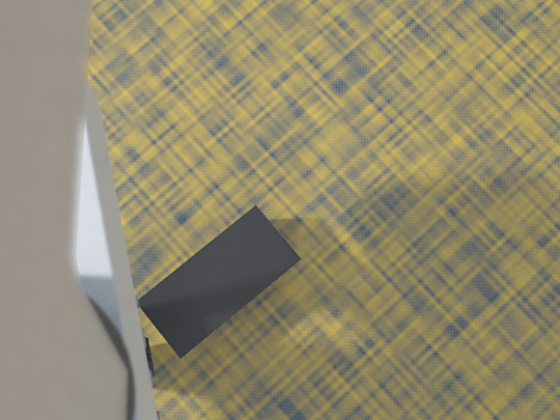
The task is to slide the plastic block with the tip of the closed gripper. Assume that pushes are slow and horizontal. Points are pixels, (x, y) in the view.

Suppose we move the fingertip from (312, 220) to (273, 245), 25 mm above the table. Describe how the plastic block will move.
It slides along with almost no turn.
